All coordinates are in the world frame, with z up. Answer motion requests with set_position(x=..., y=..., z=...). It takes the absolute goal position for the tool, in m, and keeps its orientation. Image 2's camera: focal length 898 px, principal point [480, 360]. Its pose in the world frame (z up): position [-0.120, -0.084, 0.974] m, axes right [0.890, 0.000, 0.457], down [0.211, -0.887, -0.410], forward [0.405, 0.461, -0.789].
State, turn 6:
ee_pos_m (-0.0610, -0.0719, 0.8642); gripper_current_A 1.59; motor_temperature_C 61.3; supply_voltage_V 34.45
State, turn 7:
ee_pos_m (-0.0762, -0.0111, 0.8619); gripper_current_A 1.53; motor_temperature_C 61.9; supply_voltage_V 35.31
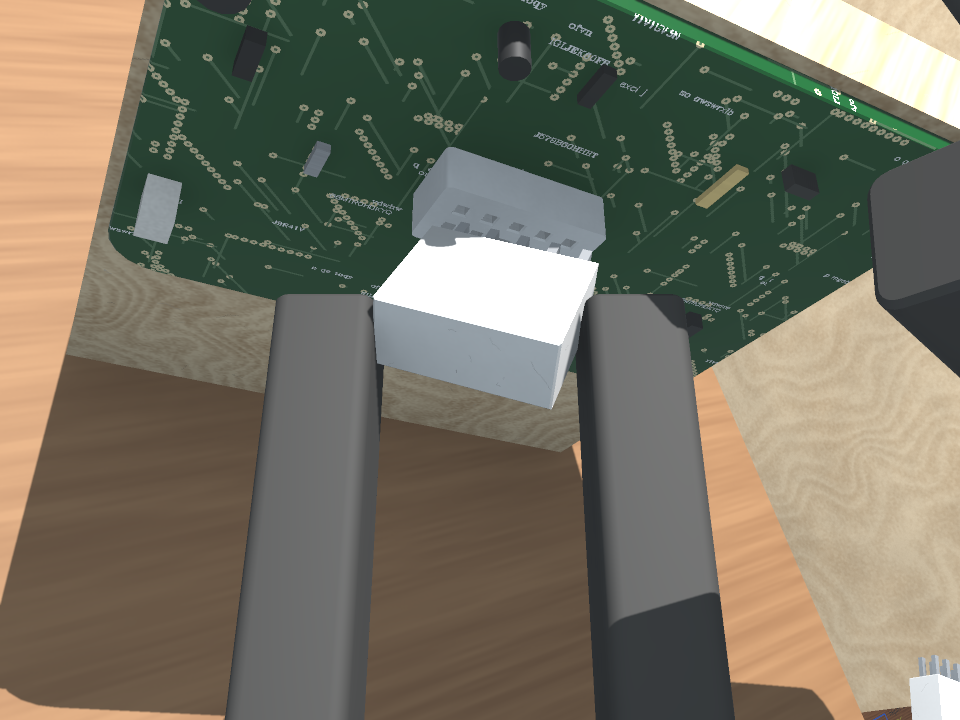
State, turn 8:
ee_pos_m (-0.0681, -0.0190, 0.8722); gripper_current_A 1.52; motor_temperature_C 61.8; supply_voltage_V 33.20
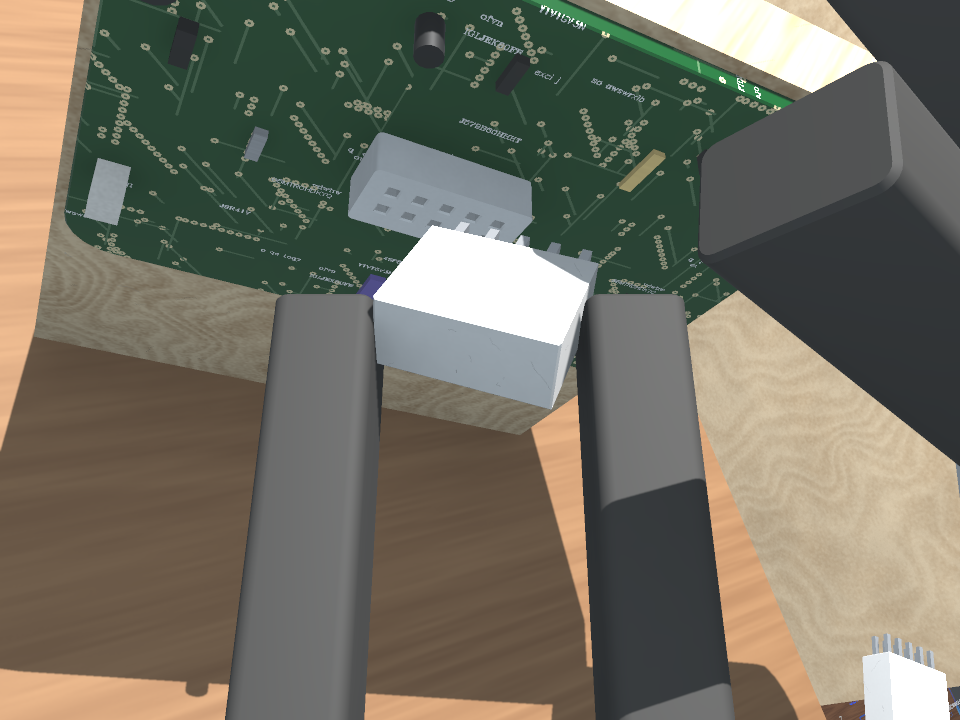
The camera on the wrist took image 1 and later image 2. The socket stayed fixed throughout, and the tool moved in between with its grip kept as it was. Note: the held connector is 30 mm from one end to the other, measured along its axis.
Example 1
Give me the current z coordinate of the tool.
0.8722 m
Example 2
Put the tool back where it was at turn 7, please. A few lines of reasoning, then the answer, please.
Now at (-0.0681, -0.0190, 0.8722)
Move by (-0.0081, 0.0079, -0.0103)
x: -0.0681 - 0.0081 = -0.0762
y: -0.0190 + 0.0079 = -0.0111
z: 0.8722 - 0.0103 = 0.8619
Answer: set_position(x=-0.0762, y=-0.0111, z=0.8619)
